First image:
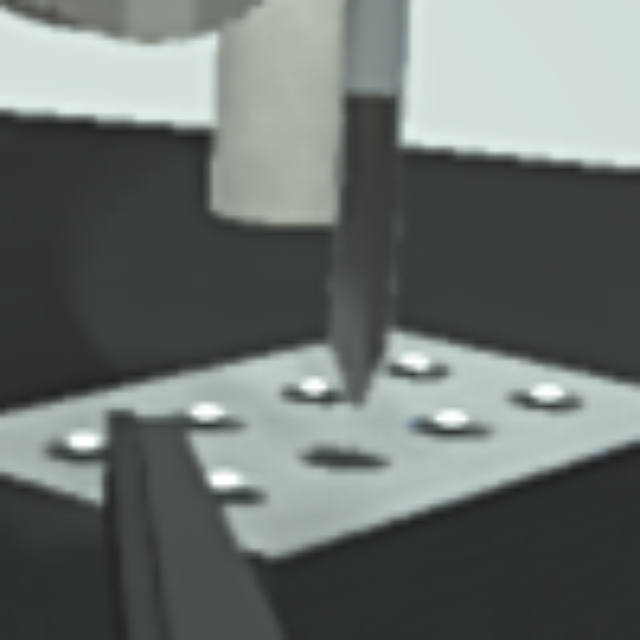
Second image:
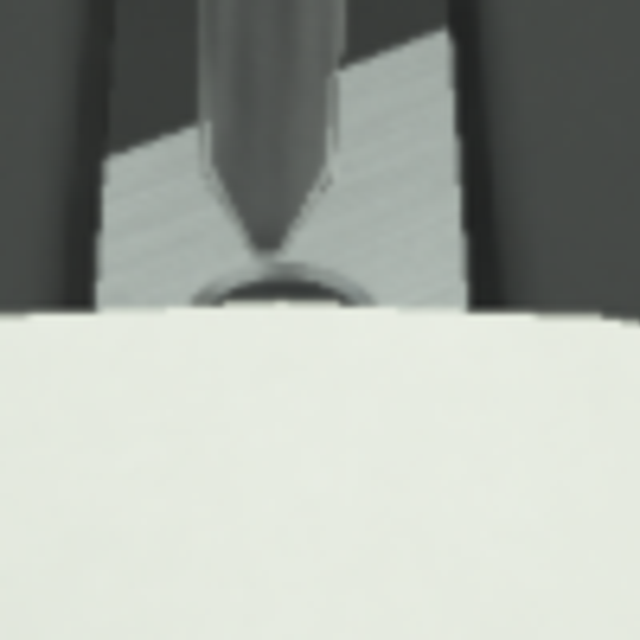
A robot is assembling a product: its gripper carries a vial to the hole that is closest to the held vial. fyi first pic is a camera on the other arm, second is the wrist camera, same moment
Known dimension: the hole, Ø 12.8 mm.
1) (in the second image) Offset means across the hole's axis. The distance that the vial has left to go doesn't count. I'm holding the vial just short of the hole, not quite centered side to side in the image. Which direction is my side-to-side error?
Leftward.
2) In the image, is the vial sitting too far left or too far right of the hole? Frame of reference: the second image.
Left
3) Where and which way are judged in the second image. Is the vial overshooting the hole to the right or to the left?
left
